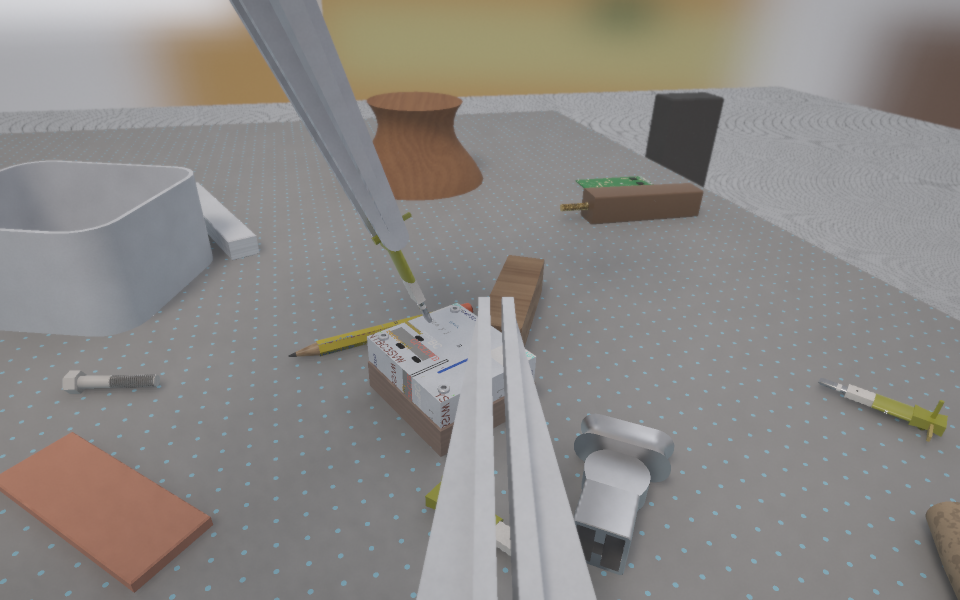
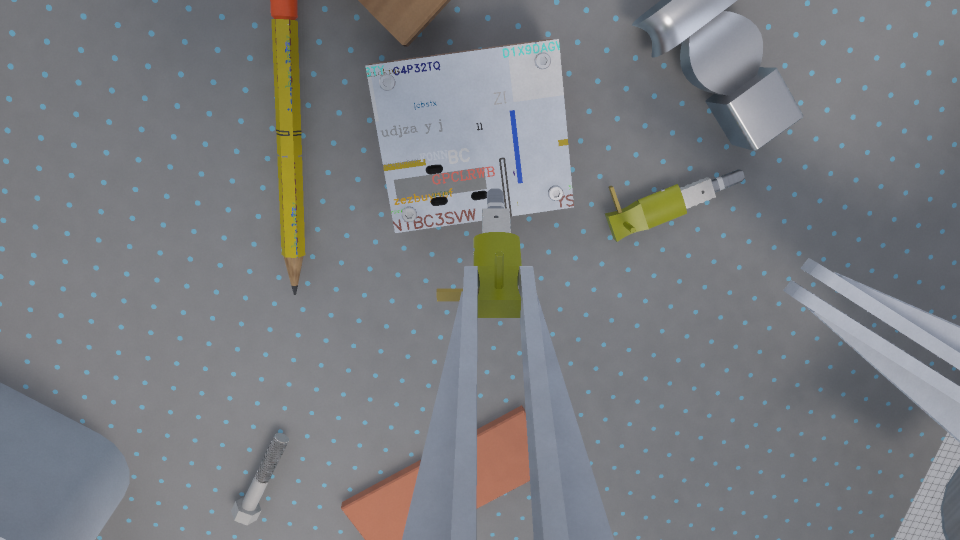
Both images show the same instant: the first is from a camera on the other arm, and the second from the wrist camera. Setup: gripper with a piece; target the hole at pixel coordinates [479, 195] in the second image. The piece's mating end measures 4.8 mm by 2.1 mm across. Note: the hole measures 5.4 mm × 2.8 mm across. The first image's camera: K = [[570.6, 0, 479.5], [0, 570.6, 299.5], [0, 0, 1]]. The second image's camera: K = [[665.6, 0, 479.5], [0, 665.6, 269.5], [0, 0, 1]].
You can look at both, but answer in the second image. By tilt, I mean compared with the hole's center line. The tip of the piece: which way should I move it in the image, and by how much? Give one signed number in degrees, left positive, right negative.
3.7°
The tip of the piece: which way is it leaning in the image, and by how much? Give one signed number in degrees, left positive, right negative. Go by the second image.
-3.7°
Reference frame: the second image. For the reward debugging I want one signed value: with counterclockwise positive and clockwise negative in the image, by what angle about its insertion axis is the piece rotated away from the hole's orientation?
-6.8°
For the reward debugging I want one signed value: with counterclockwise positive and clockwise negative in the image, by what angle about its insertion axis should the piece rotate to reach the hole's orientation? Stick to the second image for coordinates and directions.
6.8°
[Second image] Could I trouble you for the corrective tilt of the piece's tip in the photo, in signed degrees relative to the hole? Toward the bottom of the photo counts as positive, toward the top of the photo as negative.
+20.7°
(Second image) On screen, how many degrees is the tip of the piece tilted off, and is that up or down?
20.7°, up
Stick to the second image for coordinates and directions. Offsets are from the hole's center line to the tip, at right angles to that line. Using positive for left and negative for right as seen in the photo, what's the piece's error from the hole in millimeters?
-3 mm
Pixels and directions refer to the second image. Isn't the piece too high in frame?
Yes
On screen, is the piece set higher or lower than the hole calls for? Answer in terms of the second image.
higher
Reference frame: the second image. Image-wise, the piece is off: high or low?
High
